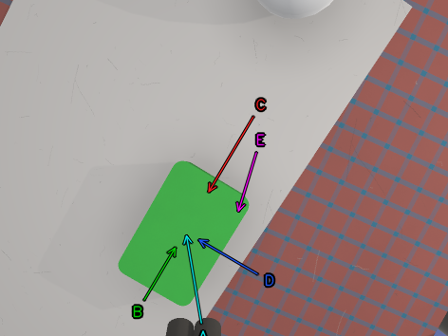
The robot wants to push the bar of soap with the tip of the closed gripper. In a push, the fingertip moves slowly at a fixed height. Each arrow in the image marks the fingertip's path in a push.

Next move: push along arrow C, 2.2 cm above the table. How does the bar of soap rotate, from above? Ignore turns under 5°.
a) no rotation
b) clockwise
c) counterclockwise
a

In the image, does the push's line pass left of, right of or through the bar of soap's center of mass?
Through it

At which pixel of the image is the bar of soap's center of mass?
(184, 231)

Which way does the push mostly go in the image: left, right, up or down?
down

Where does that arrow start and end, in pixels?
From (253, 116) to (208, 191)
